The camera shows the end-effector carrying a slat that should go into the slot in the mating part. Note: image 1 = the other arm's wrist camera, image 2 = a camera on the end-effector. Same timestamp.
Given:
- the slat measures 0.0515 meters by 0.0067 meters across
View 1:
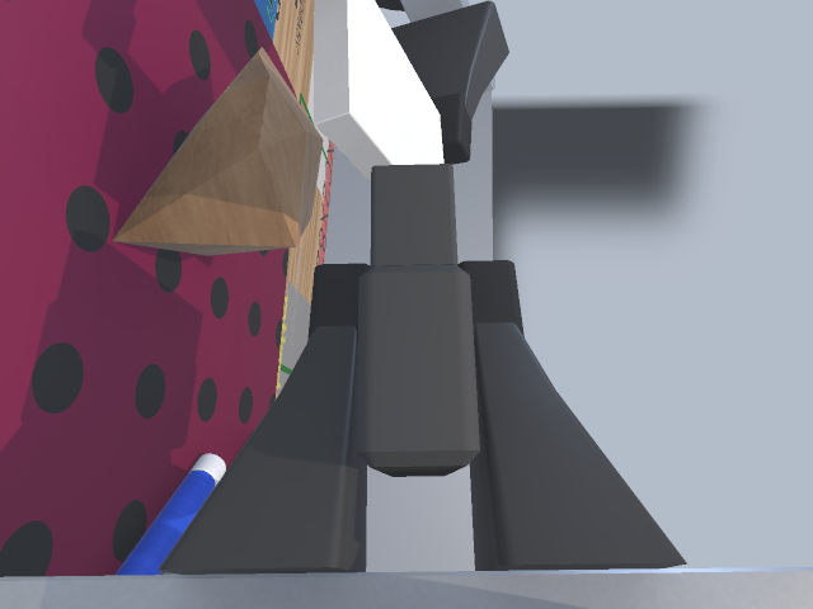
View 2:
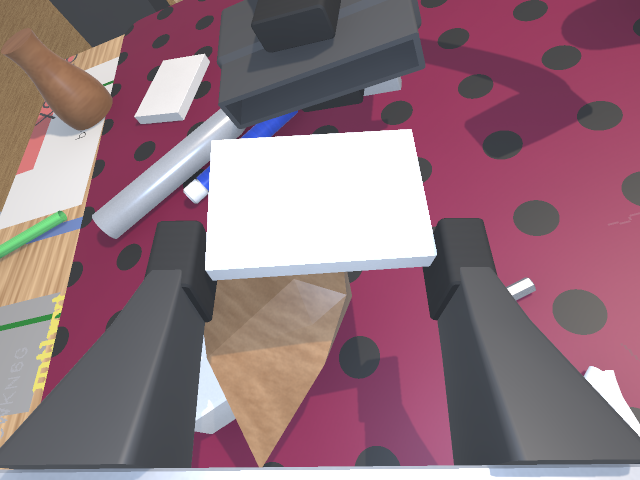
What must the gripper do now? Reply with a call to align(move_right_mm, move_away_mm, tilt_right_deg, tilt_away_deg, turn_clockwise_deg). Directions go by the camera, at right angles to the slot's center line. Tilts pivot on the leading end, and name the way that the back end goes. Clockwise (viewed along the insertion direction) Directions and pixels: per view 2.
align(2.2, -4.7, -1, -2, -22)
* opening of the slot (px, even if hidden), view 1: [413, 249]
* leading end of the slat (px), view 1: [395, 190]
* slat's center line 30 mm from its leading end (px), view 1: [389, 72]
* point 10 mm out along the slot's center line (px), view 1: [412, 203]
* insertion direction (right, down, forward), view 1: [0.01, 0.95, -0.33]
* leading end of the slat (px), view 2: [312, 142]
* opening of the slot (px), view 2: [317, 86]
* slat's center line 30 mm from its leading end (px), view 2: [320, 245]
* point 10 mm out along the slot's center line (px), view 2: [319, 114]
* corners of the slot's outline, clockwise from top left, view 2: [224, 105], [413, 39], [419, 65], [240, 125]
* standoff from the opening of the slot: 15 mm
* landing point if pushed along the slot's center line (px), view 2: [310, 99]
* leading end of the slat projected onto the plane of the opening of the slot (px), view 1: [395, 257]
